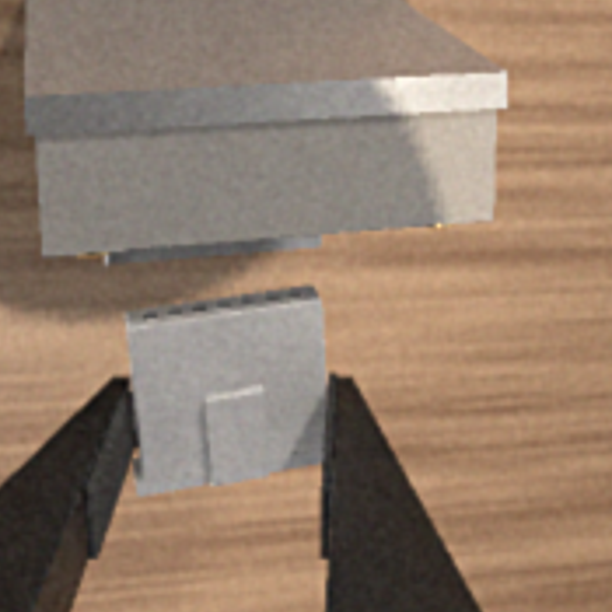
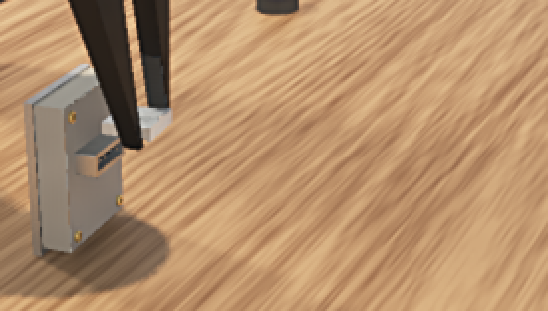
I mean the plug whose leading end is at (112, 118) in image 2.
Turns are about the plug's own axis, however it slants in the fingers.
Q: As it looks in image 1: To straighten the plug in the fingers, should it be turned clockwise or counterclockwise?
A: clockwise
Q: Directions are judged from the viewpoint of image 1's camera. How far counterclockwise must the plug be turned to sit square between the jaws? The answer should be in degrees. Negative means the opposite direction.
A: -14.3
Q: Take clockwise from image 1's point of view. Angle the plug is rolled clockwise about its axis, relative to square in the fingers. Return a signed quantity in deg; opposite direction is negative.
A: -14.3
